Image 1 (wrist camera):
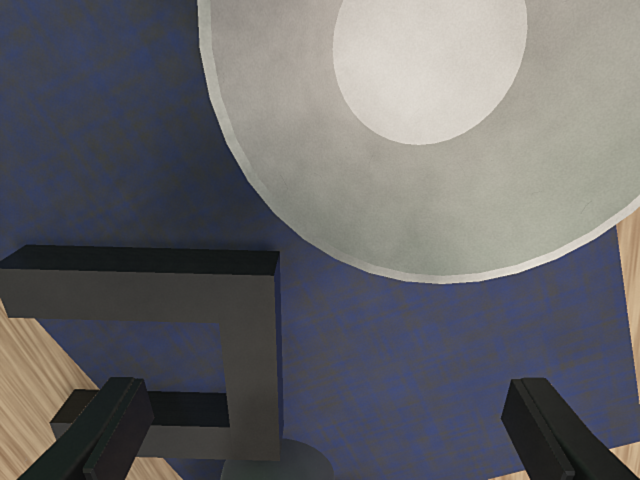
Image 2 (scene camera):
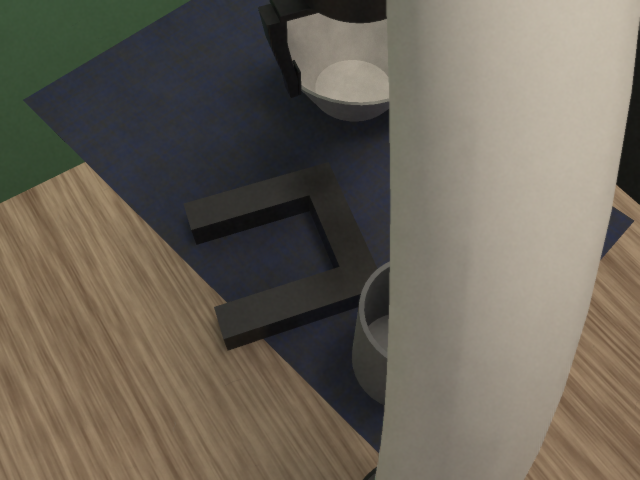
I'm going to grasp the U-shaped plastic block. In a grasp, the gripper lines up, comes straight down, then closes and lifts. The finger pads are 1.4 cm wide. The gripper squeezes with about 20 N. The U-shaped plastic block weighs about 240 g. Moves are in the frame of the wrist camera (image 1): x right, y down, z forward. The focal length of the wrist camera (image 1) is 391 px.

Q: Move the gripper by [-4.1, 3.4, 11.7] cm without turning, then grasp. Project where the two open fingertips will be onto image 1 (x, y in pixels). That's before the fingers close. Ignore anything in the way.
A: [167, 374] and [331, 374]

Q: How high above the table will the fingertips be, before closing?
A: 2.2 cm

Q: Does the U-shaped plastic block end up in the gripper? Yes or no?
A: Yes

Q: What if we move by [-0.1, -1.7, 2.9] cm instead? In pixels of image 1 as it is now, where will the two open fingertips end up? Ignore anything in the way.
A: [185, 310] and [461, 310]

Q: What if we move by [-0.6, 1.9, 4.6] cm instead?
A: [187, 399] and [431, 400]

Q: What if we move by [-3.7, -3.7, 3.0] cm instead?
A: [78, 251] and [350, 250]
